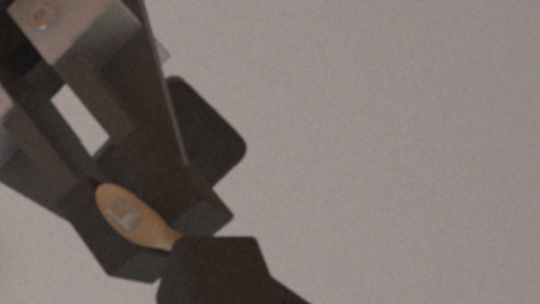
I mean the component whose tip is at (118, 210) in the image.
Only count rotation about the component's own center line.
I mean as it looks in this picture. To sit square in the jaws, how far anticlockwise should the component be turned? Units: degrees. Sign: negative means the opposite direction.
-8
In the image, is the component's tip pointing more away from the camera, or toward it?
Toward
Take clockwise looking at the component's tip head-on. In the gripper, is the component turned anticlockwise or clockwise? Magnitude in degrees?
Anticlockwise, 8°
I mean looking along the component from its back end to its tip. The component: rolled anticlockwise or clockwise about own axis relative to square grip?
Clockwise
